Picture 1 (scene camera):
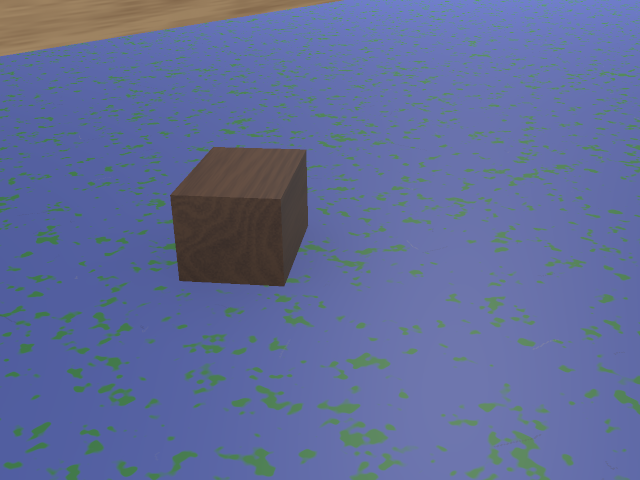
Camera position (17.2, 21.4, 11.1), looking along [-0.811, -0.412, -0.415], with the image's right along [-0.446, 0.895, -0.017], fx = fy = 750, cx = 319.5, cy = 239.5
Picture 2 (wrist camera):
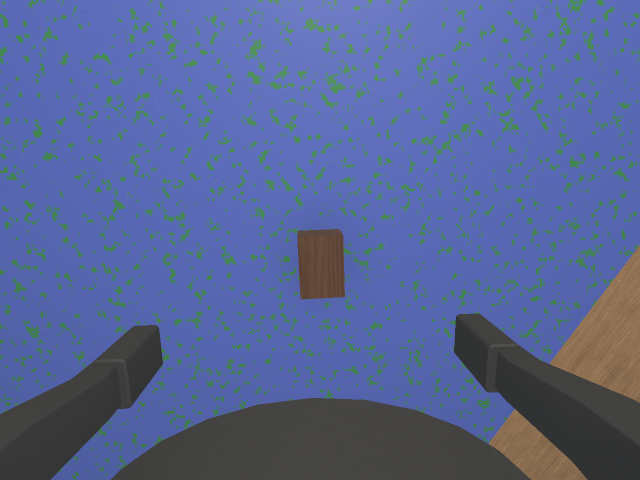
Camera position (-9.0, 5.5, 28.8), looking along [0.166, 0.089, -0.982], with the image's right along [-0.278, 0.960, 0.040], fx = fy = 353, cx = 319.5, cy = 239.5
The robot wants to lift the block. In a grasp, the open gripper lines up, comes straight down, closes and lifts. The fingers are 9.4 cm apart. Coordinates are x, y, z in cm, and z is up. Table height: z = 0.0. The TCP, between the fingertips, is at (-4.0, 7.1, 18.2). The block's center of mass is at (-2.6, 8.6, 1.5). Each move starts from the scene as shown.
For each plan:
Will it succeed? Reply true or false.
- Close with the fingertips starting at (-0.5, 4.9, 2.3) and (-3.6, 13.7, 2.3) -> true
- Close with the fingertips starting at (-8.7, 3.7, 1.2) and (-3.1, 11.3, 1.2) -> false
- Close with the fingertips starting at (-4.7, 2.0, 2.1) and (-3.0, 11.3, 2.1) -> true
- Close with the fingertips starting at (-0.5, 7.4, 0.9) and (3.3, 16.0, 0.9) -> false
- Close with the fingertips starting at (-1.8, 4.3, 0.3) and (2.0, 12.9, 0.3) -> false
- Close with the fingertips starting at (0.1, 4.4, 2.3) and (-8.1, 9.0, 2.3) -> false
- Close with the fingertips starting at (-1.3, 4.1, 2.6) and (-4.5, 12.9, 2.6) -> true
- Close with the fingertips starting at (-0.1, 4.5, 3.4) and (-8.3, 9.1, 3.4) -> false
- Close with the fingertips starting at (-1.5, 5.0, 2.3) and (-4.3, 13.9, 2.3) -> true
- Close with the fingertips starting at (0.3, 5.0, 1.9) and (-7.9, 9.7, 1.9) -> false
